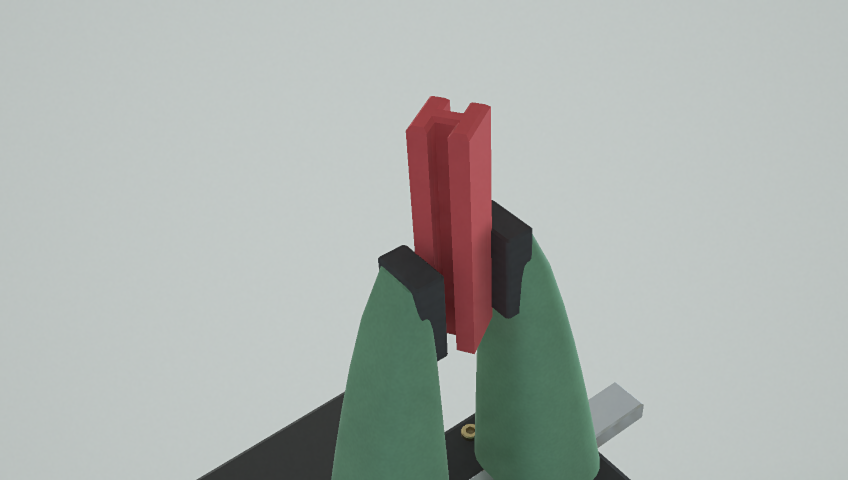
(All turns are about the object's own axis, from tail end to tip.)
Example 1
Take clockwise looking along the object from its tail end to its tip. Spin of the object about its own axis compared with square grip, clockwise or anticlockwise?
clockwise
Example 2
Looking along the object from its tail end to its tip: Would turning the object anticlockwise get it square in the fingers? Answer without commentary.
yes
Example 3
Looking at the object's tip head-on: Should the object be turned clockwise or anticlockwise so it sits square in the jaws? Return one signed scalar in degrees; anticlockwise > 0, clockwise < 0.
-31.8
